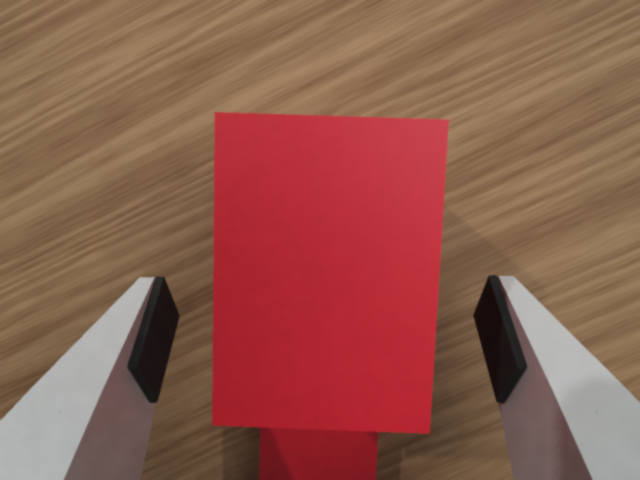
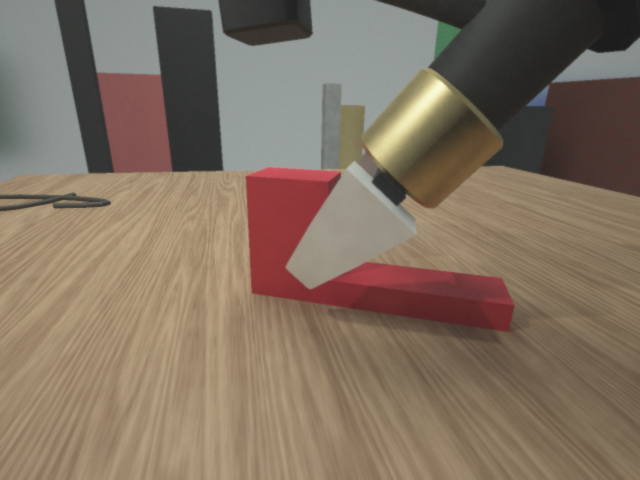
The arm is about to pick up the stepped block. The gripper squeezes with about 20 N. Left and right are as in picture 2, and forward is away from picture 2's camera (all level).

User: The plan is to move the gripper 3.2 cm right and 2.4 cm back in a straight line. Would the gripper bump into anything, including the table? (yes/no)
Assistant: no
